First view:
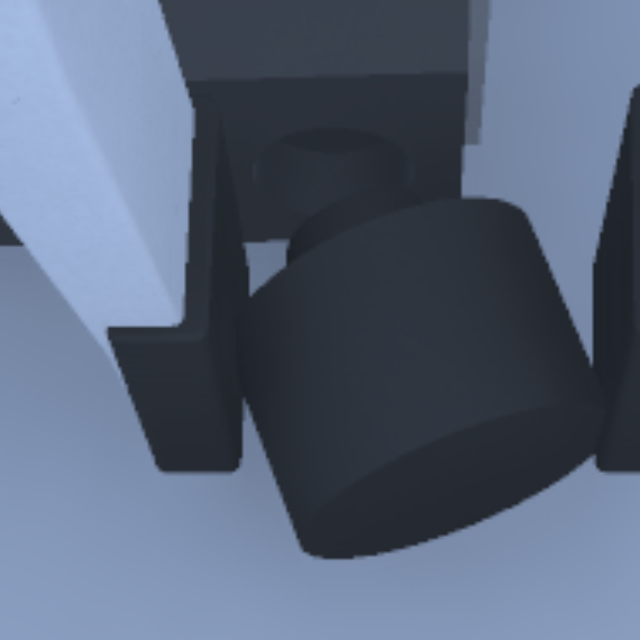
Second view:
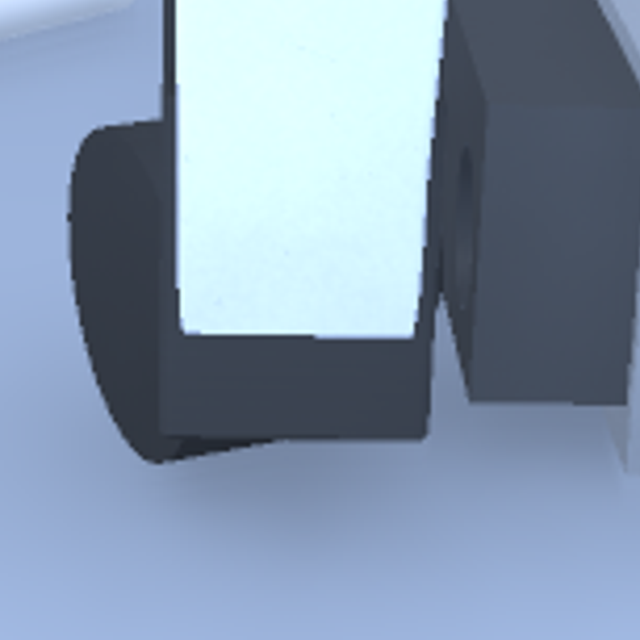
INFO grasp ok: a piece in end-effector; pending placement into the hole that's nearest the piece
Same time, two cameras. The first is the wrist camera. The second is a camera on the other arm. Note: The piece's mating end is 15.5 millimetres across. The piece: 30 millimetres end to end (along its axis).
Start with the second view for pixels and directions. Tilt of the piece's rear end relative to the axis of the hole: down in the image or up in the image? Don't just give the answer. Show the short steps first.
Tip at (411, 249)
30 mm back along its center line: (130, 296)
If it were straight, that would be at (111, 243)
The difference has a component of 51.1 px down in the image
At about 10.27 px/mm, that's 51.1 / 10.27 = 5.0 mm
Its rear end leans asin(5.0 / 30) = 10° that way, so its tip points up in the image
So: down
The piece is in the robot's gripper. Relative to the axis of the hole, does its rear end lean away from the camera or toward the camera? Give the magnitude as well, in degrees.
toward, 19°
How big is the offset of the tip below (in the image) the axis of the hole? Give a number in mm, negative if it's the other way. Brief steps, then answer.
Tip at (411, 249), hole at (464, 226)
Gap along the axis ≈ 5.4 mm
Pushed straight in, it lands at (465, 250)
Its miss has a component of 23.9 px down in the image
Scale that way ≈ 9.99 px/mm
Offset = 23.9 / 9.99 = 2.4 mm
So: 2.4
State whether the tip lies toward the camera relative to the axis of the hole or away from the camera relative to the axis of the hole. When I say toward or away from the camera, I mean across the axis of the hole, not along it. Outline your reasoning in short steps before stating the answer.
The second view: tip at (411, 249), hole at (464, 226)
The first view: tip at (352, 229), hole at (332, 174)
Let g be the gap along the axis, d the offset away from the second view's camera, and s the offset downward in the second view
s ≈ 2.4 mm
In the second view it looks 5.2 mm out along the axis: 0.99 g + 0.11 d = 5.2
In the first view it looks 2.3 mm across the axis (right is positive): -0.92 d + 0.39 s = 2.3
Solving: g = 5.4 mm, d = -1.5 mm
So: toward
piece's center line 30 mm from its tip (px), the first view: (454, 483)
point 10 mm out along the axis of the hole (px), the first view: (329, 260)
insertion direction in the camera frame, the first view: [0.05, -0.97, 0.23]
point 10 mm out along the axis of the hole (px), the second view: (365, 224)
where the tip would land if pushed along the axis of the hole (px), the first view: (353, 182)
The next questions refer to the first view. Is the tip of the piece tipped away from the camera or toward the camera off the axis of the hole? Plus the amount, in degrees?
toward, 2°
